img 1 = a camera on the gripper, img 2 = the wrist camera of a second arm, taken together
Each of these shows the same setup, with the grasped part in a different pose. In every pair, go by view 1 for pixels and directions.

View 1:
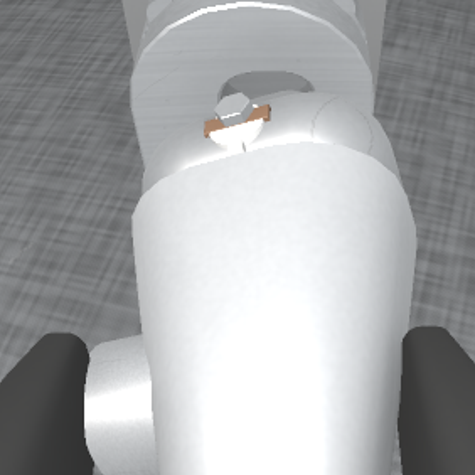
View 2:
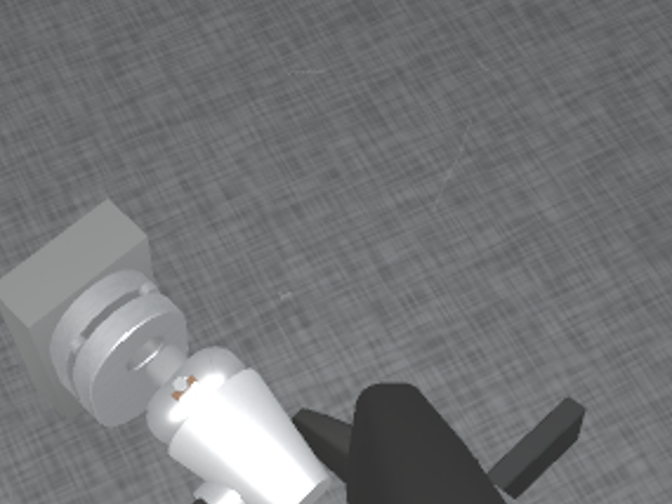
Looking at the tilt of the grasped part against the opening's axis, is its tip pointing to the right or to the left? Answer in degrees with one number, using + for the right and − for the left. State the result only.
0
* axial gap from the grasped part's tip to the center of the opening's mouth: 4 mm

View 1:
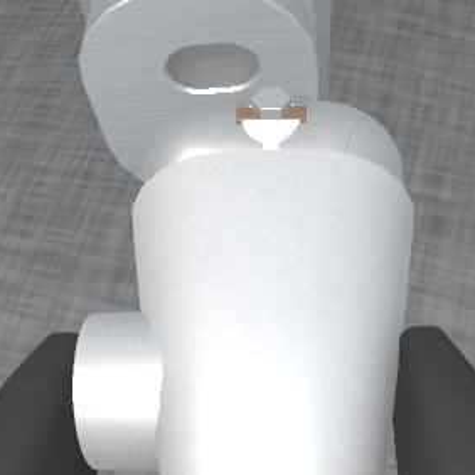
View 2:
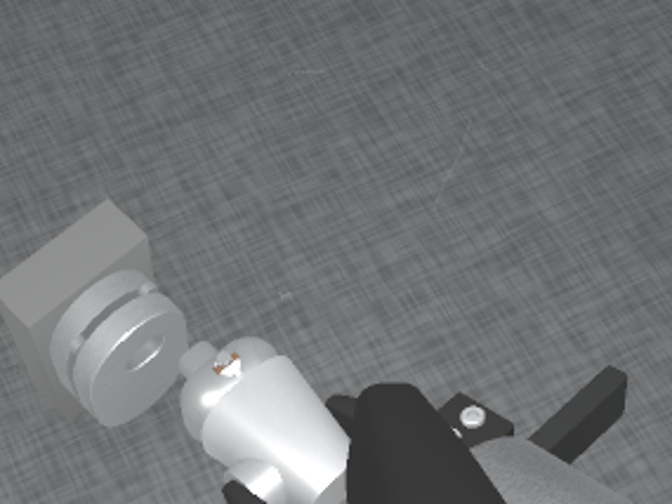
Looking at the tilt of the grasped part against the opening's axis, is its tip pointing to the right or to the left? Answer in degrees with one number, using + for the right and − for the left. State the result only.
1
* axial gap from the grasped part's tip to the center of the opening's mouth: 9 mm

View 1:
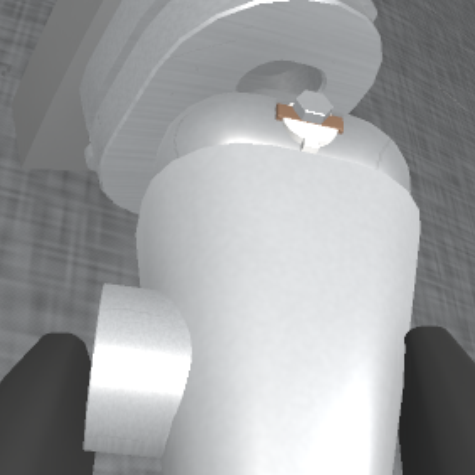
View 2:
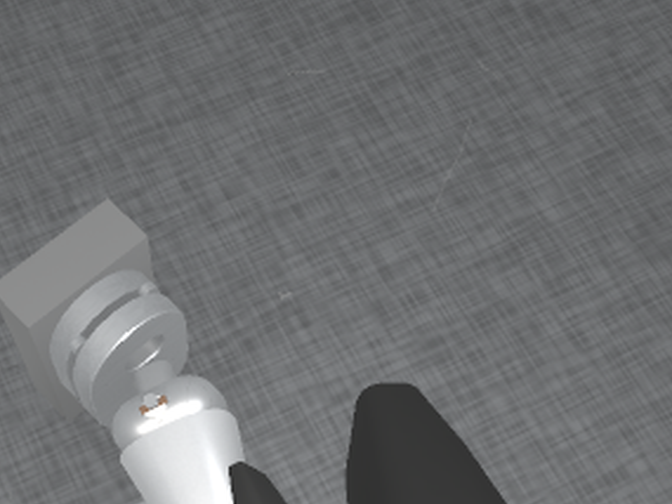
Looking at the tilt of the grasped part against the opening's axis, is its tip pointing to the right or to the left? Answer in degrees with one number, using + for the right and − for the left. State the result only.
14
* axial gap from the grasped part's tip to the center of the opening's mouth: 5 mm

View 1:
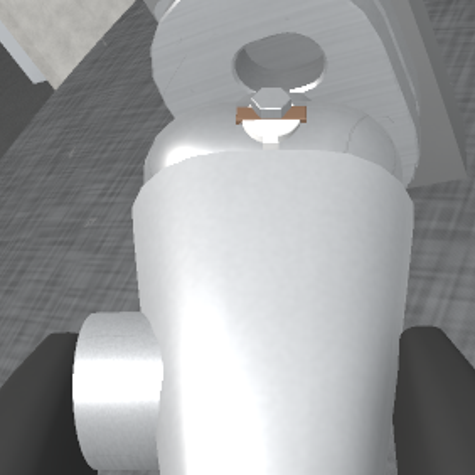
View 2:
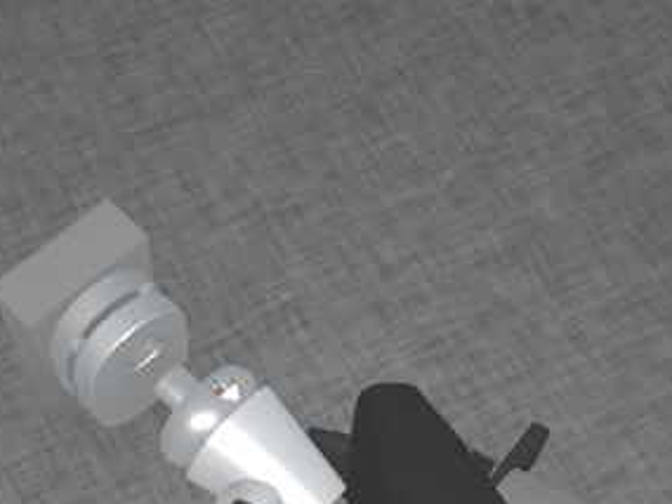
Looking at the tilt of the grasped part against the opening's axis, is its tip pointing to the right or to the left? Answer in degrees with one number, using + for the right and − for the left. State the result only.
-8
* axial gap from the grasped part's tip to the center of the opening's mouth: 9 mm
